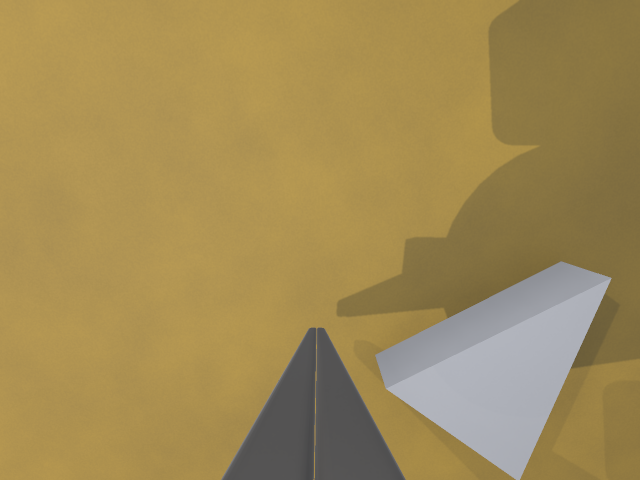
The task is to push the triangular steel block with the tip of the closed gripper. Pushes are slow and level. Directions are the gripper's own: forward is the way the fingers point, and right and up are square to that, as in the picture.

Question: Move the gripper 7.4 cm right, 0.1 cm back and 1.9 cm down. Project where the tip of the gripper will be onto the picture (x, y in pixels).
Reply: [516, 384]

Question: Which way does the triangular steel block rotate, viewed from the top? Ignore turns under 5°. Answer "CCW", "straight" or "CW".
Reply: CCW

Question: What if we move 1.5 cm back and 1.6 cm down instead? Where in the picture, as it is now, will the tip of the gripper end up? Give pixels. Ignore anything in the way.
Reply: [315, 404]

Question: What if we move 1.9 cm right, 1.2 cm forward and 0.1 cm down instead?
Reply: [365, 321]

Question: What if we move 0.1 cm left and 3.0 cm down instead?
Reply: [311, 404]
